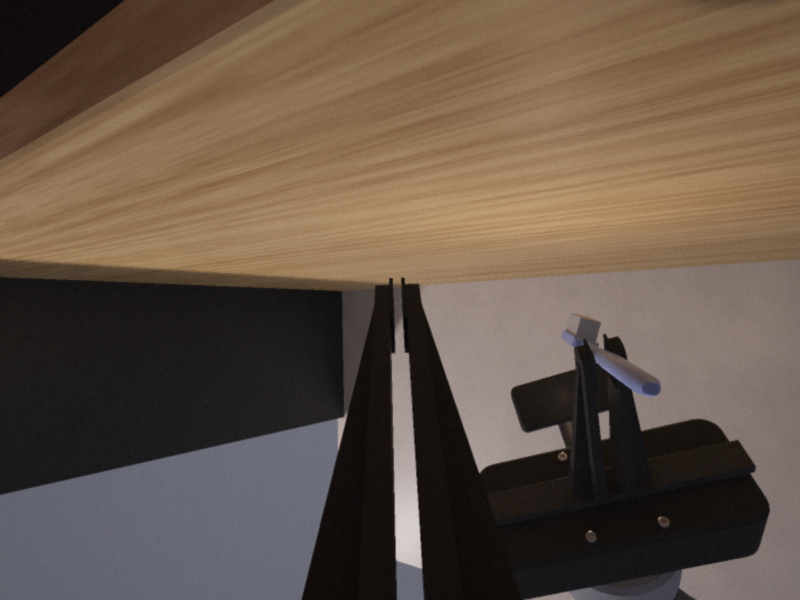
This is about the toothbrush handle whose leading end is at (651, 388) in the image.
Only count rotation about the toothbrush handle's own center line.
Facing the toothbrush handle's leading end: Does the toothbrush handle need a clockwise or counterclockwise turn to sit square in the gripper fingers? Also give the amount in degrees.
28.5° counterclockwise
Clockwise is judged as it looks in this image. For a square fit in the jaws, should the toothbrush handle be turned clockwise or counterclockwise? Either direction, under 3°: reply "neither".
counterclockwise
